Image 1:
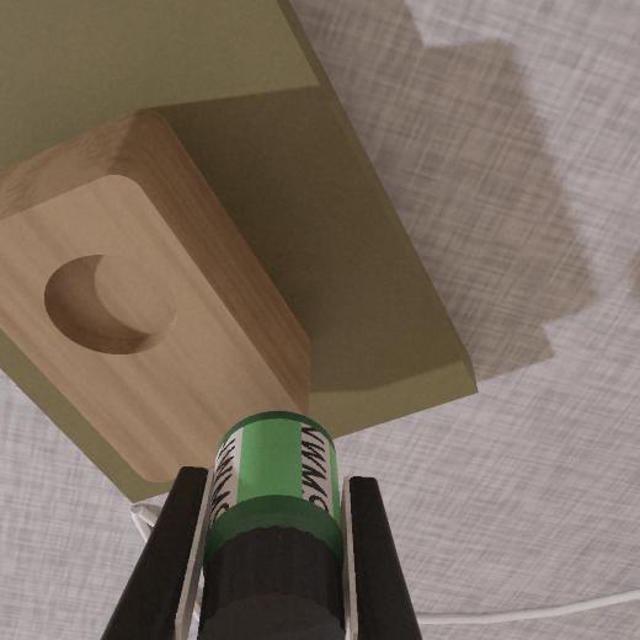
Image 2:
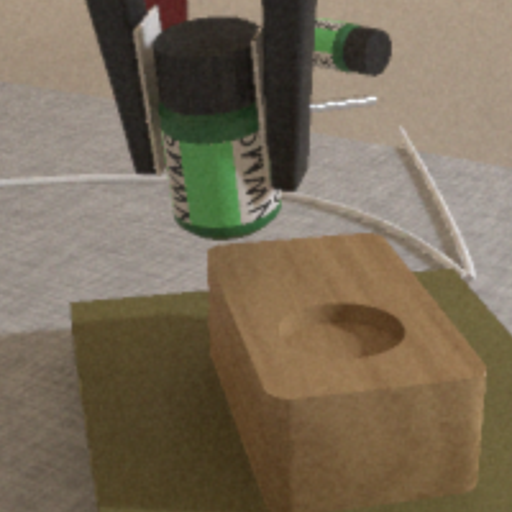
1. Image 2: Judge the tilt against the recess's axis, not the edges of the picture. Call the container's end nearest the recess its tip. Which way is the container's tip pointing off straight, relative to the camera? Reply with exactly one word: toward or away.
away

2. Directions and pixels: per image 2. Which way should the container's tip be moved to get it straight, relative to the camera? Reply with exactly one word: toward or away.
toward

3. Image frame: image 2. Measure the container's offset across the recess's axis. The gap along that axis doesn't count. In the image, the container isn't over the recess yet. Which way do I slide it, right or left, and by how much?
Right, 22 mm

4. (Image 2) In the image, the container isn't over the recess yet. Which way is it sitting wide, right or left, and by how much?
Left, 22 mm

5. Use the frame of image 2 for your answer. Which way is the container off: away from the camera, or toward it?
away

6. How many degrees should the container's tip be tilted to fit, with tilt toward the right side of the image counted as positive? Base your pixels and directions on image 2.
-4.7°

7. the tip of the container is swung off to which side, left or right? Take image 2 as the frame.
right
